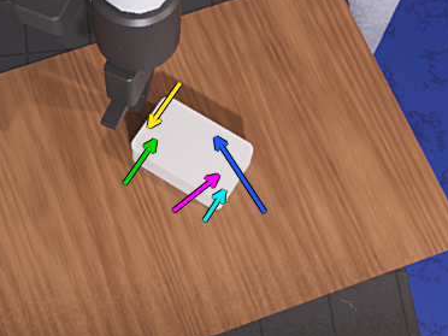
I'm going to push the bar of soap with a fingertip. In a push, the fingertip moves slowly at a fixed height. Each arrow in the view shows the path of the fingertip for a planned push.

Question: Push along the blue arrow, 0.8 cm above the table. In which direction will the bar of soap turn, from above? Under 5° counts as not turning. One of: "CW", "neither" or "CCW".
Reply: CCW

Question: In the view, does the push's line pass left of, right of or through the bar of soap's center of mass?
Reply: Right of it

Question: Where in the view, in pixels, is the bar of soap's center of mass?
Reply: (191, 152)

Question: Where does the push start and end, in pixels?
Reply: From (264, 211) to (216, 138)
